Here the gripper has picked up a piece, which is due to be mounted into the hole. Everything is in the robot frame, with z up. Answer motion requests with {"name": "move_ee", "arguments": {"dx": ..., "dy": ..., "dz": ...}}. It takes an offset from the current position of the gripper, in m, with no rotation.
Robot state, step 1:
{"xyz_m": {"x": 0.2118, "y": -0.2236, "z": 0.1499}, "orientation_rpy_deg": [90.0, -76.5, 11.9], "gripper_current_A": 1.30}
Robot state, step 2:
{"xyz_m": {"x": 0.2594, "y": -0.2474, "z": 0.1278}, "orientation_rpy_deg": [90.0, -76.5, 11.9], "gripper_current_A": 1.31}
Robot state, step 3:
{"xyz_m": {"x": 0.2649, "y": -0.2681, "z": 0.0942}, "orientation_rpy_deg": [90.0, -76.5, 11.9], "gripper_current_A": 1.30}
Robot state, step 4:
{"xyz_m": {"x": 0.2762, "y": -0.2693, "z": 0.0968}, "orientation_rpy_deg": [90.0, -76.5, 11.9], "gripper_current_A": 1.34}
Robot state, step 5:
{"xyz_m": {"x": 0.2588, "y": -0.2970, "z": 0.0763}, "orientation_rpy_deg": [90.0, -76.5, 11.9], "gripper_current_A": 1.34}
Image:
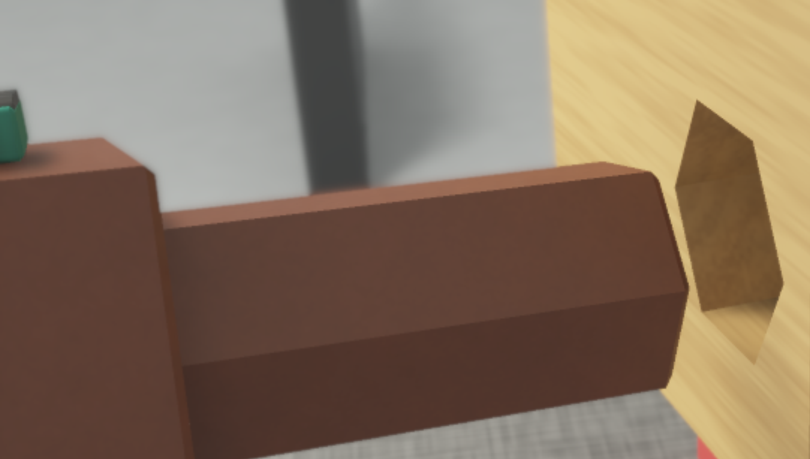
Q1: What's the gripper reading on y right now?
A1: -0.2970 m
